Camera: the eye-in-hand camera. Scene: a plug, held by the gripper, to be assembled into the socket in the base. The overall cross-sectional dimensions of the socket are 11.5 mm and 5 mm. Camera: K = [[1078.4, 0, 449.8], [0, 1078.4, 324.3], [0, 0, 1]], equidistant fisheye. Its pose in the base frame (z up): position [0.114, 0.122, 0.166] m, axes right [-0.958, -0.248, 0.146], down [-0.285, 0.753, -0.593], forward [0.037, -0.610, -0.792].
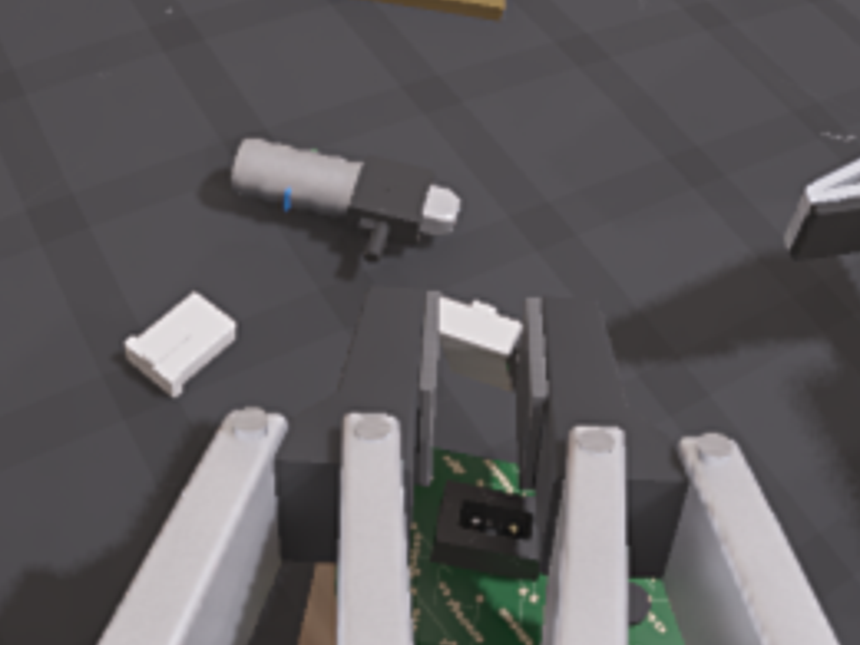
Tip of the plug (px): [486, 370]

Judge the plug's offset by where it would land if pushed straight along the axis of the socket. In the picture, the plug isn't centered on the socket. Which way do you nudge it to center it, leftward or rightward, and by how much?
Rightward, 9 mm

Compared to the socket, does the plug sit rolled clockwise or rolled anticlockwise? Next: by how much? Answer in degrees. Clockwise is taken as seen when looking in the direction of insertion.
Clockwise, 15 degrees

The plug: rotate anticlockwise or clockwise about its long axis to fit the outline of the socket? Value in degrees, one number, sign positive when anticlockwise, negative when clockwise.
15
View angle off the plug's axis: 23 degrees
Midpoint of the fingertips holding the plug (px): [479, 341]

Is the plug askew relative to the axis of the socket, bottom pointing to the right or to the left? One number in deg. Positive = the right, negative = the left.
12

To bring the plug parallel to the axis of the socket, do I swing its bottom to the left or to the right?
Left
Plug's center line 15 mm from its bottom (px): [475, 332]

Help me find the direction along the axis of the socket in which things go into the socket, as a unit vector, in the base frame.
[0.00, 0.00, -1.00]

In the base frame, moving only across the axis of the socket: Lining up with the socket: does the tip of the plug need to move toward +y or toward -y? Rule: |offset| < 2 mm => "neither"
+y
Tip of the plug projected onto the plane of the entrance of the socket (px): [479, 395]

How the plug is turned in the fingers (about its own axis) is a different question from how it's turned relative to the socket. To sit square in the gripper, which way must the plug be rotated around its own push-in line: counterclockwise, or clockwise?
It must be rotated counterclockwise, by 20 degrees.

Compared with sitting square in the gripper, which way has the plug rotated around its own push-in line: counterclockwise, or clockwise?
It has rotated clockwise, by 20 degrees.
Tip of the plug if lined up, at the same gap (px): [505, 498]

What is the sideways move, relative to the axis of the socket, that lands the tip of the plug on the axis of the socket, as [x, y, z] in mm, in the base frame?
[-8.1, 21.6, 0.0]

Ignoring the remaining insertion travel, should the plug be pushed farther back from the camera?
No.

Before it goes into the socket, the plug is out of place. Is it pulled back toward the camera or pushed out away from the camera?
Pushed out
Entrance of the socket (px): [496, 520]

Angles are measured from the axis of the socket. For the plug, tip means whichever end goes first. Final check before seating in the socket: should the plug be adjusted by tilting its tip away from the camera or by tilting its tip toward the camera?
It should be adjusted by tilting its tip 17° toward the camera.

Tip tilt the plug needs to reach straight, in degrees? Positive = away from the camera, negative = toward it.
-17°
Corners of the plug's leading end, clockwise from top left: [460, 347], [524, 368], [513, 393], [450, 371]
